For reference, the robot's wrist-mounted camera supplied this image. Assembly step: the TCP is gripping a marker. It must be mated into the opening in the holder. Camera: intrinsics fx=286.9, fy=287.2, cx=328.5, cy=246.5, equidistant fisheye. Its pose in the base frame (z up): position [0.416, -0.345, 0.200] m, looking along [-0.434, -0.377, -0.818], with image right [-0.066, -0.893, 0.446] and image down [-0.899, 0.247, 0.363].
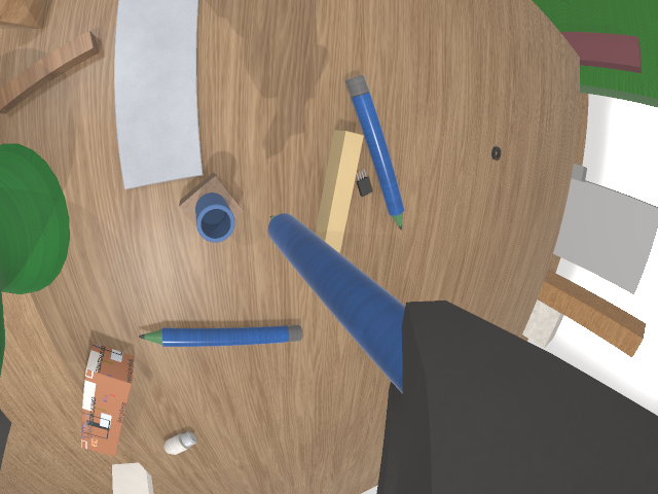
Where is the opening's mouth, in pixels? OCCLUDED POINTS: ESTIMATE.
[216, 223]
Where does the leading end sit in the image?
[271, 217]
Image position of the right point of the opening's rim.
[230, 221]
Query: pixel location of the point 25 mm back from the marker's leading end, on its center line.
[286, 231]
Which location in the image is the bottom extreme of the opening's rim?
[218, 238]
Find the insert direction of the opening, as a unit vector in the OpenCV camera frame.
[-0.45, -0.36, 0.82]
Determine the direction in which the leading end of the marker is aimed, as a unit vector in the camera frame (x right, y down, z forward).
[-0.45, -0.36, 0.82]
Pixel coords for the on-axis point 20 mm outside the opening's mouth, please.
[219, 236]
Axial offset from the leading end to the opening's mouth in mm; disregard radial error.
4.7 mm
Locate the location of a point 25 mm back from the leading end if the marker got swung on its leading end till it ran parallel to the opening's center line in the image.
[286, 231]
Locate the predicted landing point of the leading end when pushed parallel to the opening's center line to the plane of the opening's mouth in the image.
[269, 214]
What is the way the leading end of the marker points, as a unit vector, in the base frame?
[0.00, 0.00, -1.00]
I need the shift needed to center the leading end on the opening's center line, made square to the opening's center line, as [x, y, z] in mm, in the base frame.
[2.0, 29.9, 0.0]
